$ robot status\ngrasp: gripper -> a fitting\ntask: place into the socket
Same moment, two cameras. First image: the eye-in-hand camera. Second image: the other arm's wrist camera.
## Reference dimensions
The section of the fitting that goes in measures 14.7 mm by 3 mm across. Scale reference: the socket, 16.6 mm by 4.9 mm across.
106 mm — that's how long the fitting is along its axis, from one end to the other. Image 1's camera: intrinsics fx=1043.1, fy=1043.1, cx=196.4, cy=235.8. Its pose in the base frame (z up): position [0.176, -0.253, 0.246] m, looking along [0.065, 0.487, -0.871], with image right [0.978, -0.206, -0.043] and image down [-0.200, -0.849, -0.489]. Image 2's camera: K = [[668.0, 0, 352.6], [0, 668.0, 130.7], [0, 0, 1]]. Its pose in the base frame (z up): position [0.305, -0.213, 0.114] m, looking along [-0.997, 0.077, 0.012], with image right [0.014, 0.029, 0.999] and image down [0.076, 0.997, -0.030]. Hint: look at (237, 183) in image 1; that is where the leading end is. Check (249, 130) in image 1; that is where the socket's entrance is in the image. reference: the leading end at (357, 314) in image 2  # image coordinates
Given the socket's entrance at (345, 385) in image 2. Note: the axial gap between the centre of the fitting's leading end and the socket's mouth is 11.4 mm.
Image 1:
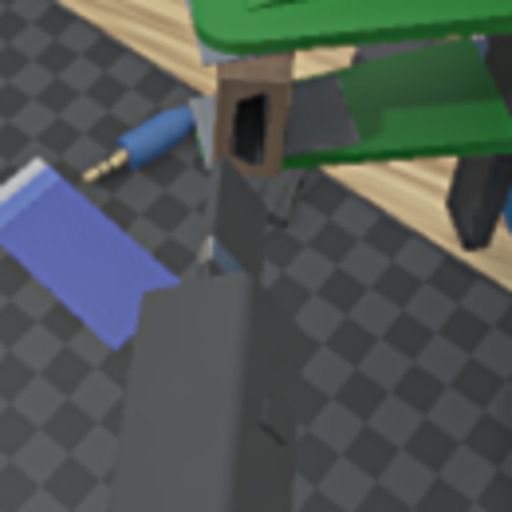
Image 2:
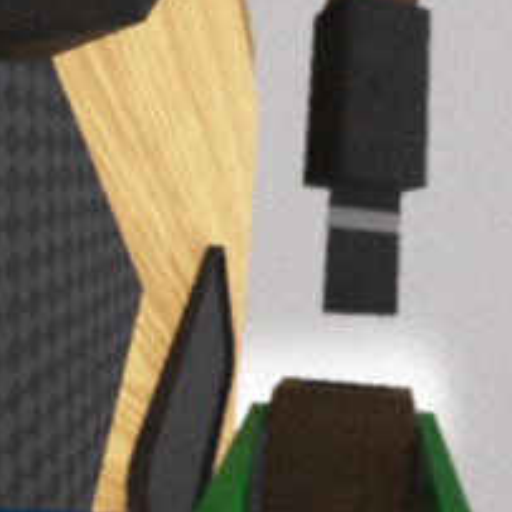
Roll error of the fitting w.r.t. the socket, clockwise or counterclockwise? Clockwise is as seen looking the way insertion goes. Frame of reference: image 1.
Counterclockwise
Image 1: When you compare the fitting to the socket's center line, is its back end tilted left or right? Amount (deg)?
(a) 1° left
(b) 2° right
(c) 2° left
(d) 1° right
c
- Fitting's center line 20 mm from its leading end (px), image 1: (225, 299)
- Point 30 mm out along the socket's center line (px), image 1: (239, 294)
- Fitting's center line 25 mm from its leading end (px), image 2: (363, 171)
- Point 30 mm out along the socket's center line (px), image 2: (357, 205)
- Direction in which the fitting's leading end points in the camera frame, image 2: [-0.05, 0.97, -0.24]
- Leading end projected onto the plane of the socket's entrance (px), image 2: (352, 384)
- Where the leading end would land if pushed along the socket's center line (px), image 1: (241, 125)
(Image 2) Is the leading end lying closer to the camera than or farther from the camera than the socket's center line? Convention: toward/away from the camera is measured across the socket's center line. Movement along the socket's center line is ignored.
Farther
